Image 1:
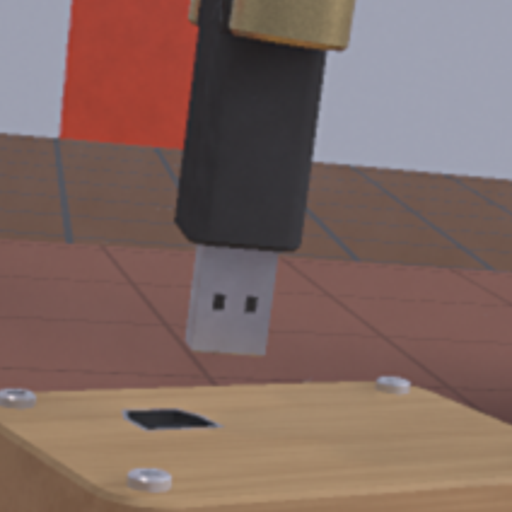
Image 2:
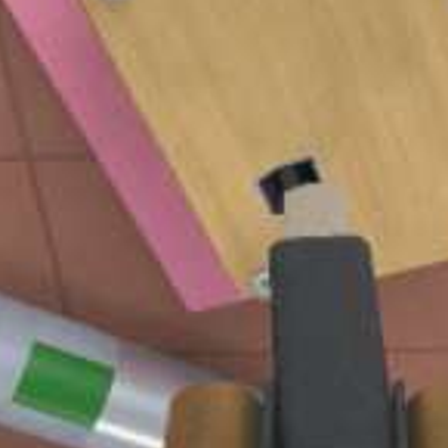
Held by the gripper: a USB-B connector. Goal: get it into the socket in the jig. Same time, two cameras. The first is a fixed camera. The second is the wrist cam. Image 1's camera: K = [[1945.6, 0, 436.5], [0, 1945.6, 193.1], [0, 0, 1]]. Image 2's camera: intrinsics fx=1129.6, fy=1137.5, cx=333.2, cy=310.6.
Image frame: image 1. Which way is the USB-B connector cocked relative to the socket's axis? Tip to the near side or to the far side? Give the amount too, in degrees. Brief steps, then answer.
If it were straight, the USB-B connector would be seen about 79° from end-on
It's seen about 76° from end-on
Its rear end leans 79 - 76 = 3° to the near side, so its tip points to the far side
Answer: 3° to the far side

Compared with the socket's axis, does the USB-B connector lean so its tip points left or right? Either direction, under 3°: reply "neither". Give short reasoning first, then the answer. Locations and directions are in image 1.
Tip at (222, 345)
30 mm back along its center line: (257, 74)
If it were straight, that would be at (250, 72)
The difference has a component of 7.2 px right
At about 9.4 px/mm, that's 7.2 / 9.4 = 0.8 mm
Its rear end leans asin(0.8 / 30) = 2° that way, so its tip points left
Answer: neither

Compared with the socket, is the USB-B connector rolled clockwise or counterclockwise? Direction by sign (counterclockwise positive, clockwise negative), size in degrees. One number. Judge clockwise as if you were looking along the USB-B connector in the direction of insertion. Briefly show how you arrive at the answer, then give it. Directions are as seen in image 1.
Across its tip, its midline runs from (185, 343) to (258, 348)
Matched to the socket, that would run from (189, 346) to (254, 345)
So it's rolled about 18° clockwise
Answer: -18

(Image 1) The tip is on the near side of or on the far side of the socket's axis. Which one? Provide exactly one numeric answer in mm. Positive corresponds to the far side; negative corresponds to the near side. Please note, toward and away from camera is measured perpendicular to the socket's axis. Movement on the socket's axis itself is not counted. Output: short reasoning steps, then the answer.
Image 1: tip at (222, 345), socket at (166, 419)
Image 2: tip at (313, 208), socket at (293, 190)
Let g be the gap along the axis, d the offset away from image 1's camera, and s the offset to the right in image 1
s ≈ 5.2 mm
In image 1 it looks 8.4 mm out along the axis: 0.97 g + 0.24 d = 8.4
In image 2 it looks 2.5 mm across the axis (right is positive): -0.99 d + 0.16 s = 2.5
Solving: g = 9.1 mm, d = -1.7 mm
Answer: -1.7
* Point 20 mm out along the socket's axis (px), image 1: (184, 240)
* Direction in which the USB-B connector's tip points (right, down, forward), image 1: [-0.14, 0.98, 0.15]
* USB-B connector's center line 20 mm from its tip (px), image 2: (324, 323)
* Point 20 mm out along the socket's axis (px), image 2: (292, 297)
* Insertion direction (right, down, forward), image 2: [-0.02, -0.72, 0.70]
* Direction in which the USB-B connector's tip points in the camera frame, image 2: [-0.07, -0.70, 0.71]
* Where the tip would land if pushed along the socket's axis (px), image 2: (313, 162)
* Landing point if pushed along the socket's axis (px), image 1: (213, 427)

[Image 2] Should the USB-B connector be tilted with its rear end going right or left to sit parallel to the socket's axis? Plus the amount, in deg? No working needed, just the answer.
3° left

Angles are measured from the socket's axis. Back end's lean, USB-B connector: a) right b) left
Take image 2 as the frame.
a
